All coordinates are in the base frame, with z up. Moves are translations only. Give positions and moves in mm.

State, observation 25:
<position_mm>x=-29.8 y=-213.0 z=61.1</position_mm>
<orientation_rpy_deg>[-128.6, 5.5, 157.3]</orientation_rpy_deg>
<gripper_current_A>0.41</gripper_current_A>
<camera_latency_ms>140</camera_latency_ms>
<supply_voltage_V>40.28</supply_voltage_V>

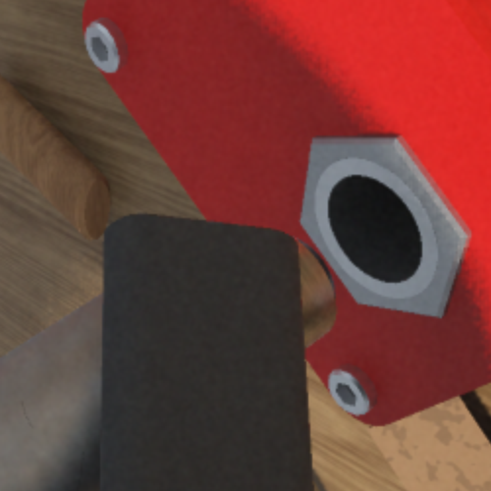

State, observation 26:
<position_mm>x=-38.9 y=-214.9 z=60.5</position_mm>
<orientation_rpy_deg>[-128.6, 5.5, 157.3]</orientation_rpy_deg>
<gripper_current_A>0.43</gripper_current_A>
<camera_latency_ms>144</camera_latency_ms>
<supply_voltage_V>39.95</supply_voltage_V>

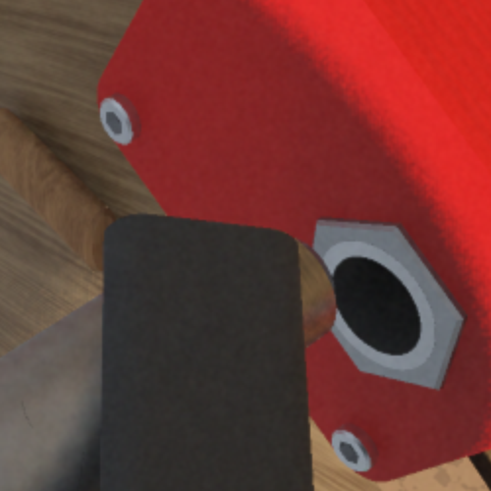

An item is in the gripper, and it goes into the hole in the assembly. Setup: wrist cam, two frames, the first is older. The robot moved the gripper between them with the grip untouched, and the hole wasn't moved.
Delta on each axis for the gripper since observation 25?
x=-9.1 y=-1.9 z=-0.6
